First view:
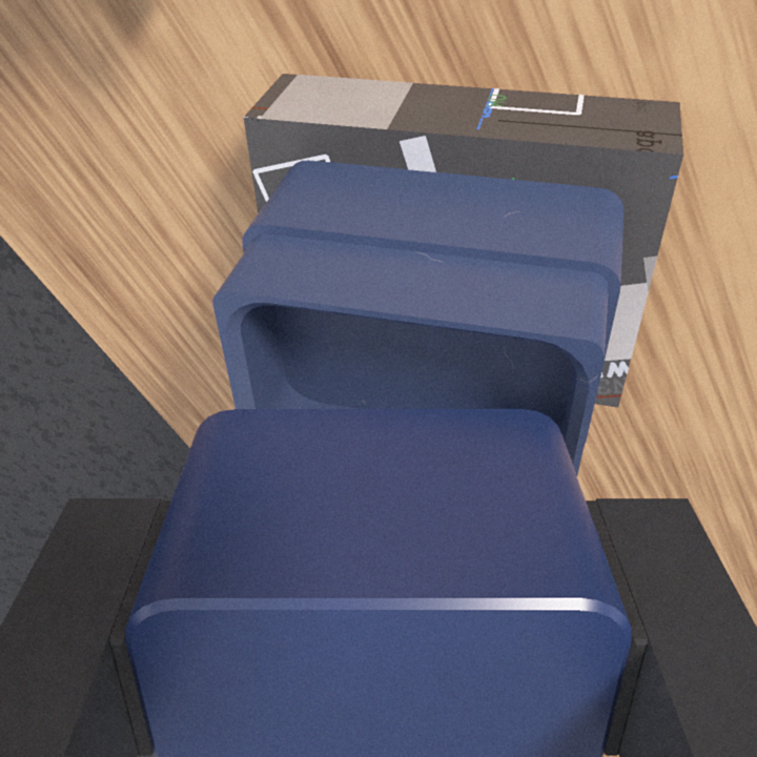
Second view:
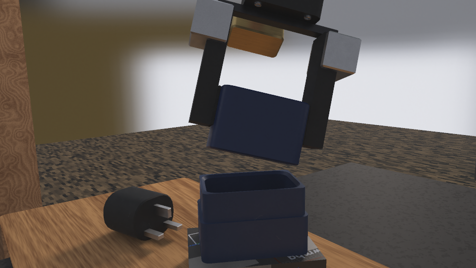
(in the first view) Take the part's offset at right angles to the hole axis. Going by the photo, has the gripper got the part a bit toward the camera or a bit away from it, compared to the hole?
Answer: A bit away from the camera, 3.2 mm.
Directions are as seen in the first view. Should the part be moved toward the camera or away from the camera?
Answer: toward the camera
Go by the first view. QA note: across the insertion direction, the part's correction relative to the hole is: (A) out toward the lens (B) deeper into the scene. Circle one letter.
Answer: A
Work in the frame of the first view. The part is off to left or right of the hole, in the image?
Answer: Right
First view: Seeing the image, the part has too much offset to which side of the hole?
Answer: The right
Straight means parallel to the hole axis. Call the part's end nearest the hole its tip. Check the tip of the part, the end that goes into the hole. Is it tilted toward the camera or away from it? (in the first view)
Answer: Away from it
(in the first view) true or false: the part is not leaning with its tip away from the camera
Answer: false
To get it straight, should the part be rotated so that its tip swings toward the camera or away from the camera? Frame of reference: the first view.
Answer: Toward the camera
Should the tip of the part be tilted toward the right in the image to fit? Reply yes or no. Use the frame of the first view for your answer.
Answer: yes
